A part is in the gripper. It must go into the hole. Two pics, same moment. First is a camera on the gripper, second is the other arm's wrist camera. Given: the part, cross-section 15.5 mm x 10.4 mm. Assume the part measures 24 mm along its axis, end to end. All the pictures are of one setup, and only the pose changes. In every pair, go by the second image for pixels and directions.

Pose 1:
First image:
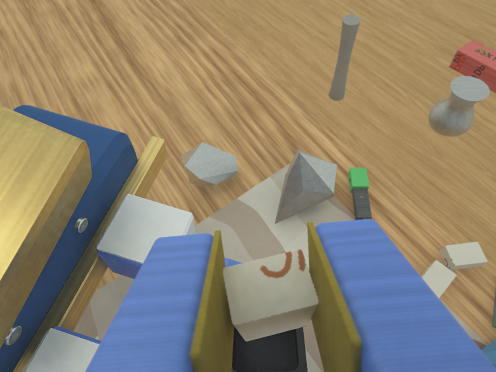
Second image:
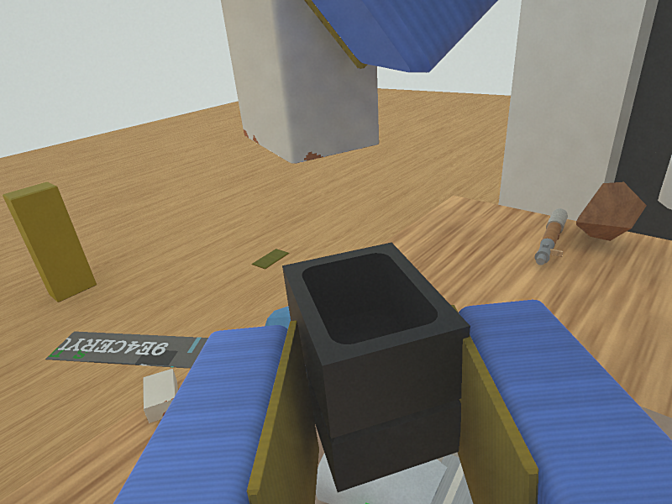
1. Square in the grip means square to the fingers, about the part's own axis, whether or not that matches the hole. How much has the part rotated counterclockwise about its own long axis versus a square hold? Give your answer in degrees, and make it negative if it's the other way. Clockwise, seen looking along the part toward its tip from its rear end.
9.4

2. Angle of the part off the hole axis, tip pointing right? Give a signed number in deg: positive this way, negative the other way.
0.0

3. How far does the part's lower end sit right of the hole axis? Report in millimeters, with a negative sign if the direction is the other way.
-5.6

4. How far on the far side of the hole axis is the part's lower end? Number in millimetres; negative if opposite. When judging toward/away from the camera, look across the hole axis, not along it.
1.4

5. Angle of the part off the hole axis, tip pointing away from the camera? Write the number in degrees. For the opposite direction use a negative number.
0.0

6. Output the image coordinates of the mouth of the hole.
(363, 291)

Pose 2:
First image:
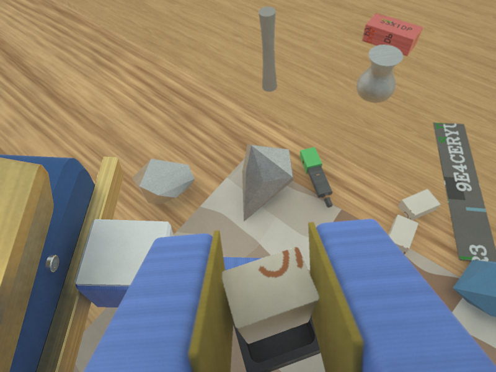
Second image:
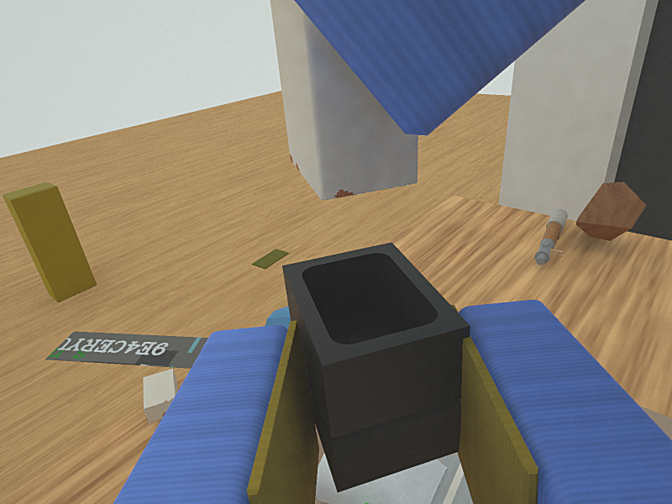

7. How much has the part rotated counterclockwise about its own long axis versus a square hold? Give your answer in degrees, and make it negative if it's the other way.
14.3

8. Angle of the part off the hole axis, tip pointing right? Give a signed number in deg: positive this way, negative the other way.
0.0

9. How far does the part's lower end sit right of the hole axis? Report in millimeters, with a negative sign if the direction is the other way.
-1.1

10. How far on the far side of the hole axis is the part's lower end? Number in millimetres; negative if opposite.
-1.2

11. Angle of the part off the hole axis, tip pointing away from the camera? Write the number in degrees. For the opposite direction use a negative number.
-0.1

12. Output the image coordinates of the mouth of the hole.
(363, 291)

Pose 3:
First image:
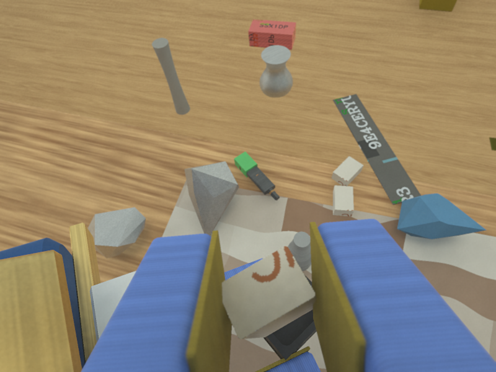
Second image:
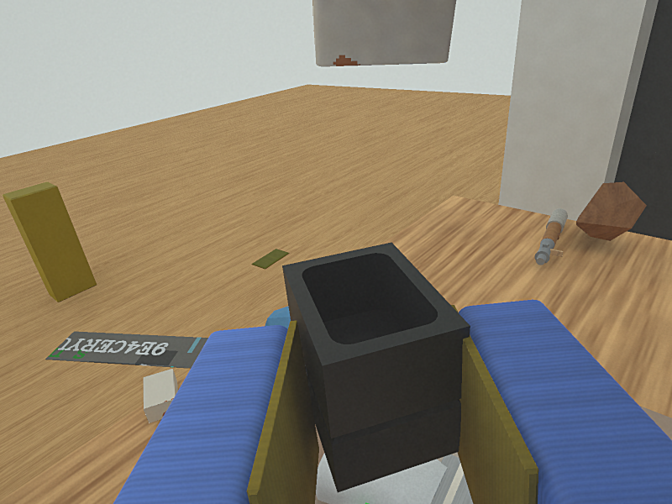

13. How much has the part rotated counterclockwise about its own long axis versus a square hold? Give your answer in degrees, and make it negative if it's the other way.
23.4

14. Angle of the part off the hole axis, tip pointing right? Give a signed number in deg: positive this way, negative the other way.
-3.9

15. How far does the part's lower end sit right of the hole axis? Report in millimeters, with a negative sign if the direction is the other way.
2.0

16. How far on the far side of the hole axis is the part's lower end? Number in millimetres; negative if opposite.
-5.3

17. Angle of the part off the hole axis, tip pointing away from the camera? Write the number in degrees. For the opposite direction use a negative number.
10.0

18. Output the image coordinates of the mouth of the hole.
(363, 291)
